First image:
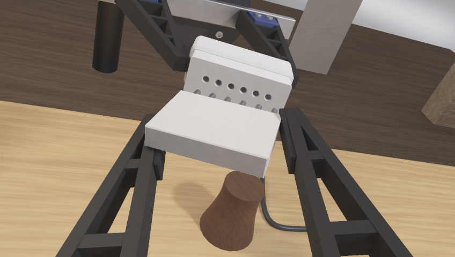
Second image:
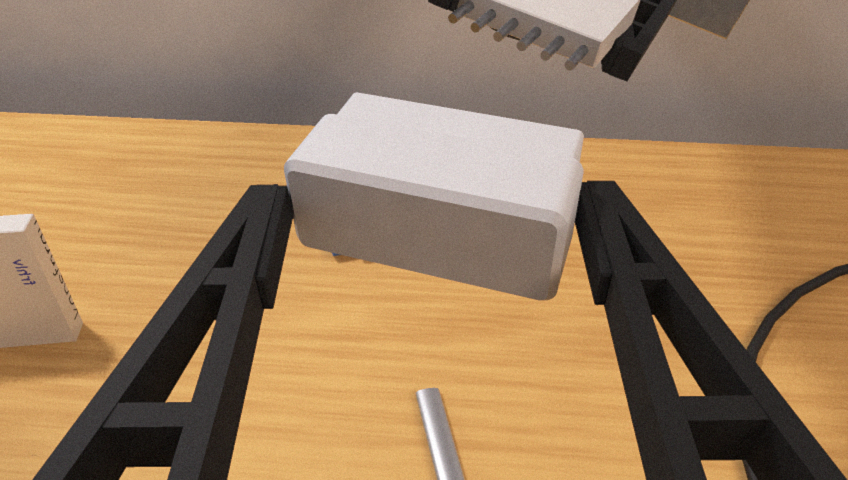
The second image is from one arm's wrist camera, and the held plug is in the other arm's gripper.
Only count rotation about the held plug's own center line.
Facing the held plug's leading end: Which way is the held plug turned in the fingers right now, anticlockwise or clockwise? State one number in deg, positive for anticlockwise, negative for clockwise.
10
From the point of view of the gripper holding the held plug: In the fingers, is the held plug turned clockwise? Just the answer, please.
yes
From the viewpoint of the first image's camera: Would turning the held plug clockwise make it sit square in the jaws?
no
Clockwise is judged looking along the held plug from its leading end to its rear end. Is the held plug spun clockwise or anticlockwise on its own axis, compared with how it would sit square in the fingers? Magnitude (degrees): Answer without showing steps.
anticlockwise, 10 deg
